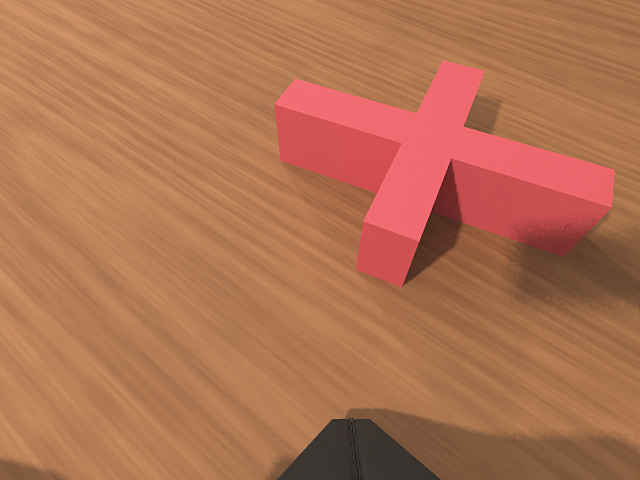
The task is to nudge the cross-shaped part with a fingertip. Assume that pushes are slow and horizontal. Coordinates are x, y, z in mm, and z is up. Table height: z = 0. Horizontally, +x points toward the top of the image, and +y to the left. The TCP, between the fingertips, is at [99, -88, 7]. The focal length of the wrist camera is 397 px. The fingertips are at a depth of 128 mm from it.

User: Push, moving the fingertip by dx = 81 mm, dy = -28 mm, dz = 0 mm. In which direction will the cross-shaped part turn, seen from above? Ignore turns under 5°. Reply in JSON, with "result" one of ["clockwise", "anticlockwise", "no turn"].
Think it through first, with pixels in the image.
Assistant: The push goes from [351, 423] to [407, 221].
In the image, it goes mostly up.
The center of mass is at [424, 164]. Projected to the push's height, it's at [419, 179].
The push's line passes through the center of mass.
Pushing up, through the center of mass, slides it with almost no turn.
Answer: {"result": "no turn"}
